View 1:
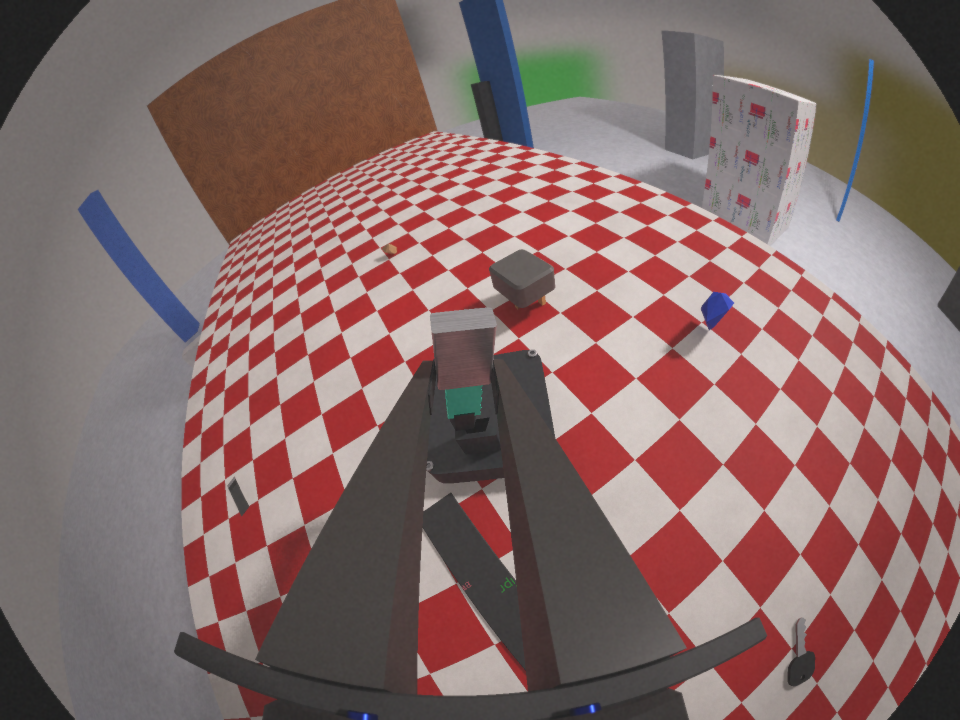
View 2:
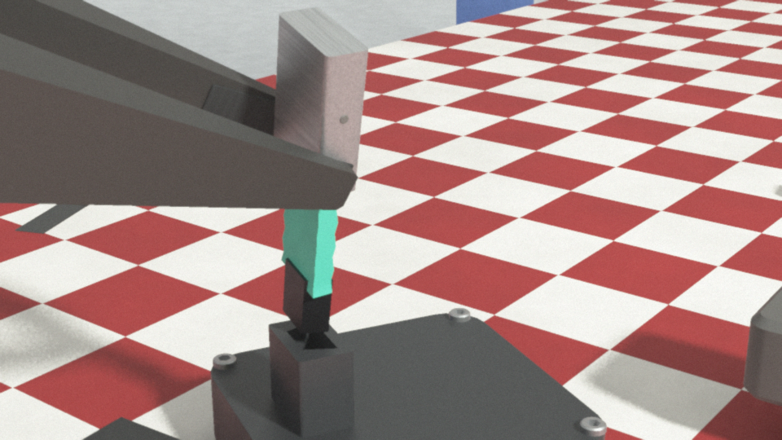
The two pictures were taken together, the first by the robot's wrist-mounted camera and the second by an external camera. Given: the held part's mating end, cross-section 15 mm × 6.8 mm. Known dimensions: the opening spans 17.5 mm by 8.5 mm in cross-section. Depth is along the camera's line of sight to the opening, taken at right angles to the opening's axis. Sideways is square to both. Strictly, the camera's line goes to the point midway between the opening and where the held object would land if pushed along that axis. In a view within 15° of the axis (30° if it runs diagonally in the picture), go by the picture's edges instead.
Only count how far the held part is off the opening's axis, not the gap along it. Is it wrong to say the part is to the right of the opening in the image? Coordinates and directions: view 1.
Yes

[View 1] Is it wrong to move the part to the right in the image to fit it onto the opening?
No

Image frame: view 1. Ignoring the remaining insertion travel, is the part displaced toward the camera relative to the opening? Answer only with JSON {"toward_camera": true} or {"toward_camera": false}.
{"toward_camera": false}

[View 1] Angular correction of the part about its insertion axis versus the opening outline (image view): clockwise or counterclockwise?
clockwise

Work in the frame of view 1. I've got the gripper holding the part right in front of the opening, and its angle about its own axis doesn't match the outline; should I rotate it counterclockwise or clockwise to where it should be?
Rotate it 8° clockwise.

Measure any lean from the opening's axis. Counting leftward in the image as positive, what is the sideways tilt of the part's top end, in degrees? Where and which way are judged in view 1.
-13°
